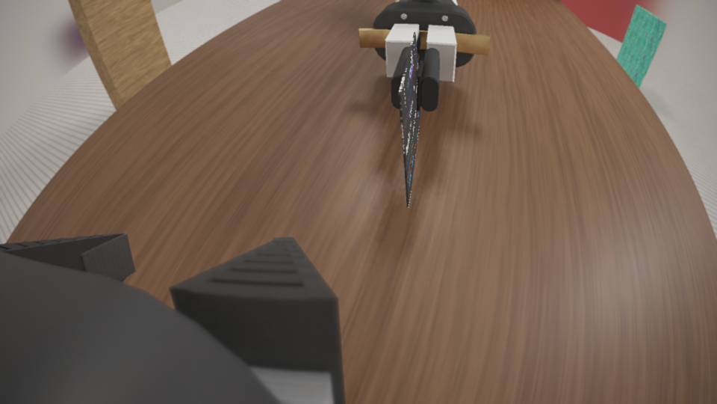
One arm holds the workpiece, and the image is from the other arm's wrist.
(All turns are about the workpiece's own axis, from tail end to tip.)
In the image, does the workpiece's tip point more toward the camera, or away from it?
Toward
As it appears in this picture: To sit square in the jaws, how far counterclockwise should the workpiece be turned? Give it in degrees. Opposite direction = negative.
-4
